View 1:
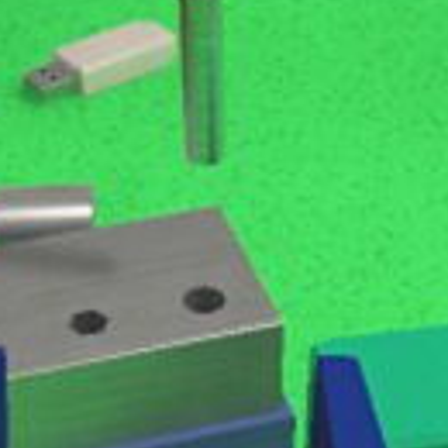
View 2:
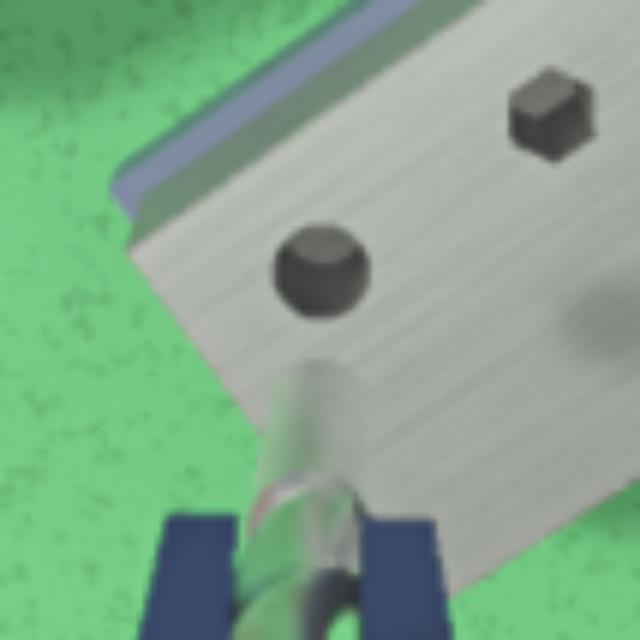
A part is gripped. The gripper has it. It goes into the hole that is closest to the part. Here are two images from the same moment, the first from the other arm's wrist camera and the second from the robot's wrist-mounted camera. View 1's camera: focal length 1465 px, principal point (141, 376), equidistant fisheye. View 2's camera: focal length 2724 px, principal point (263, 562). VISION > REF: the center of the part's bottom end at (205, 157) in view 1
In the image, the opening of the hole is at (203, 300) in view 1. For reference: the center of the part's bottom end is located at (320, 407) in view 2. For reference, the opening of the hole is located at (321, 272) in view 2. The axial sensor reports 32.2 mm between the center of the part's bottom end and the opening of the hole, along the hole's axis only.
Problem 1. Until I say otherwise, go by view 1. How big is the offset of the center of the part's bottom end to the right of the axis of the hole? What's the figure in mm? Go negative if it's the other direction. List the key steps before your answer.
Leading end at (205, 157), hole at (203, 300)
Gap along the axis ≈ 32.2 mm
Pushed straight in, it lands at (207, 291)
Its miss has a component of 3.4 px to the right
Scale that way ≈ 4.98 px/mm
Offset = 3.4 / 4.98 = 0.7 mm
Final answer: +0.7
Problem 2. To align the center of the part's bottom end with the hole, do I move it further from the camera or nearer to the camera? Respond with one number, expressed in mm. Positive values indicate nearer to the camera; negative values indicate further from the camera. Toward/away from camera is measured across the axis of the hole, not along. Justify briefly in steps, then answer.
View 1: leading end at (205, 157), hole at (203, 300)
View 2: leading end at (320, 407), hole at (321, 272)
Let g be the gap along the axis, d the offset away from view 1's camera, and s the offset to the right in view 1
s ≈ 0.7 mm
In view 1 it looks 26.9 mm out along the axis: 0.79 g + 0.62 d = 26.9
In view 2 it looks 10.2 mm out along the axis: 0.23 g + 0.91 d + 0.34 s = 10.2
Solving: g = 31.8 mm, d = 2.9 mm
Final answer: +2.9
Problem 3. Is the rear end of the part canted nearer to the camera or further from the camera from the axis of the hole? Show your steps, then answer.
If it were straight, the part would be seen about 57° from end-on
It's seen about 52° from end-on
Its rear end leans 57 - 52 = 5° nearer to the camera, so its leading end points further from the camera
Final answer: Nearer
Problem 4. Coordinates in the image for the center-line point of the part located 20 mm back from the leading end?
(202, 69)
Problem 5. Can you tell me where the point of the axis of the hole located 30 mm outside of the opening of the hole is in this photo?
(202, 174)
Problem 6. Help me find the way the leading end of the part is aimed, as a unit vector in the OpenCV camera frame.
[0.05, 0.69, 0.72]
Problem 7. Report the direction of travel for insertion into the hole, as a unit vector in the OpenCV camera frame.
[0.04, 0.75, 0.66]
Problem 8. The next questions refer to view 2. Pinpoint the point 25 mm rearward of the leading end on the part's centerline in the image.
(313, 479)
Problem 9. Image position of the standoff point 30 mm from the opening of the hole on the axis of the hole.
(318, 363)
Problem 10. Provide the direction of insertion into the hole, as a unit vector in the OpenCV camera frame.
[0.03, -0.33, 0.94]
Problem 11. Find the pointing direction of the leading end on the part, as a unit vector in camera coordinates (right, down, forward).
[0.04, -0.25, 0.97]
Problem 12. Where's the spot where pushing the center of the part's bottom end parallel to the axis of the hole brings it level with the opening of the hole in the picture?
(323, 304)
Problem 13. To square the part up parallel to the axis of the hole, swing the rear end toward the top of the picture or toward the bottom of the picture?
Down
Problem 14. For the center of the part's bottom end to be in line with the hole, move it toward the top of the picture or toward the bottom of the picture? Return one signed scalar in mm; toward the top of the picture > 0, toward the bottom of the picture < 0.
+2.8
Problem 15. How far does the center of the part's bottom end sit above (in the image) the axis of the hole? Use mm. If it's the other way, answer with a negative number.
-2.8
